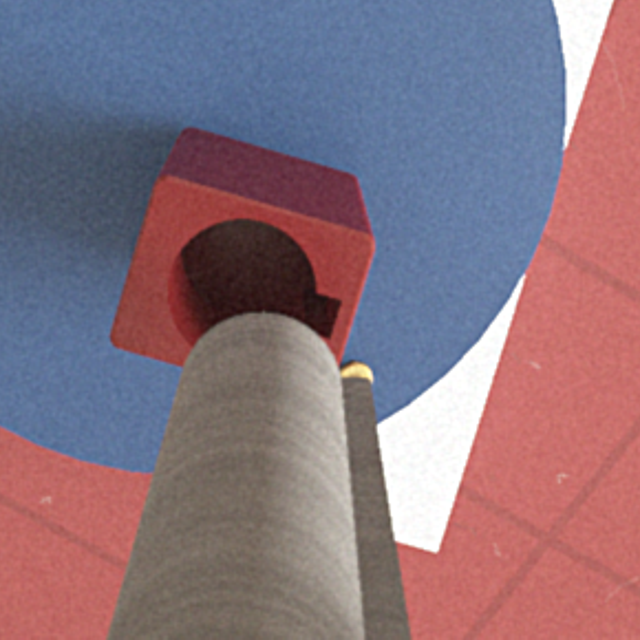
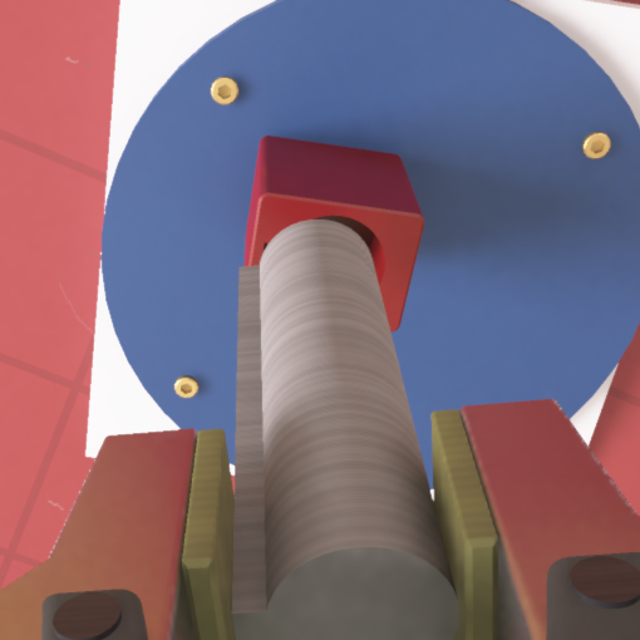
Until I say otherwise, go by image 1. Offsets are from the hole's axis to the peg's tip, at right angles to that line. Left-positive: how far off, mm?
-2.9 mm

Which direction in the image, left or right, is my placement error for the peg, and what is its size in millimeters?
Right, 2.9 mm

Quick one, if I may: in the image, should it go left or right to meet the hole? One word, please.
left

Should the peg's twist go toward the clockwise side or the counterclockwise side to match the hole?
clockwise

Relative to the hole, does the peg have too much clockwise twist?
No.

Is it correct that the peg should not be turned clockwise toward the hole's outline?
No

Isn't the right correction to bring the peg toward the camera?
Yes

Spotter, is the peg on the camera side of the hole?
No

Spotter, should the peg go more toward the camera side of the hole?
Yes
